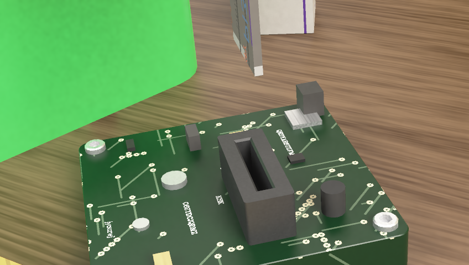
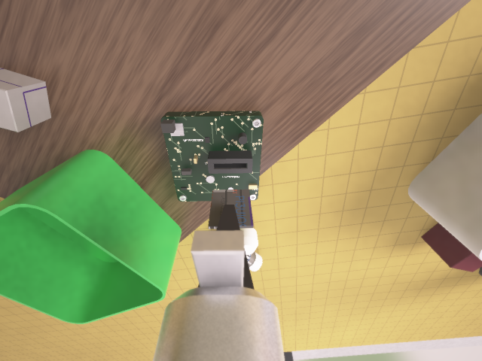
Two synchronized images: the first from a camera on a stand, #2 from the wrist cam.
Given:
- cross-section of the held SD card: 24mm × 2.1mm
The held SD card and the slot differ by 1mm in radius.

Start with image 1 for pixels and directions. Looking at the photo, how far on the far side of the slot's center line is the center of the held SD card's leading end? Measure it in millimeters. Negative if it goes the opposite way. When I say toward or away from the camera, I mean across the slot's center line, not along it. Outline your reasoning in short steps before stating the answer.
Image 1: leading end at [247, 56], slot at [253, 162]
Image 2: leading end at [230, 190], slot at [230, 166]
Let g be the gap along the axis, d the offset away from image 1's camera, and s the offset to the right in image 1
s ≈ 0.8 mm
In image 1 it looks 27.0 mm out along the axis: 0.84 g + 0.54 d = 27.0
In image 2 it looks 0.6 mm across the axis (right is positive): -0.99 d + 0.17 s = 0.6
Solving: g = 32.4 mm, d = -0.5 mm
Answer: -0.5
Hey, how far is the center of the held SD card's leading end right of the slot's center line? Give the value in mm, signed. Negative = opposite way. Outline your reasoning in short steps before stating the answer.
Leading end at [247, 56], slot at [253, 162]
Gap along the axis ≈ 32.4 mm
Pushed straight in, it lands at [256, 163]
Its miss has a component of 2.9 px right
Scale that way ≈ 3.65 px/mm
Offset = 2.9 / 3.65 = 0.8 mm
Answer: 0.8
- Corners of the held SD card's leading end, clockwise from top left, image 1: [233, 39], [240, 37], [263, 75], [254, 77]
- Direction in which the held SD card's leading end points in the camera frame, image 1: [0.08, 0.86, 0.51]
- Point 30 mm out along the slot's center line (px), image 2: [230, 189]
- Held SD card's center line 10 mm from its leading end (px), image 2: [230, 200]
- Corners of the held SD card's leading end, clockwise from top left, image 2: [212, 189], [249, 189], [249, 191], [212, 192]
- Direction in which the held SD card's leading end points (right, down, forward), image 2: [-0.02, -0.56, 0.83]
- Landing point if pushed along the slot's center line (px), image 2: [230, 165]
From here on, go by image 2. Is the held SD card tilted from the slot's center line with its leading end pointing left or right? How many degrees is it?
0 degrees
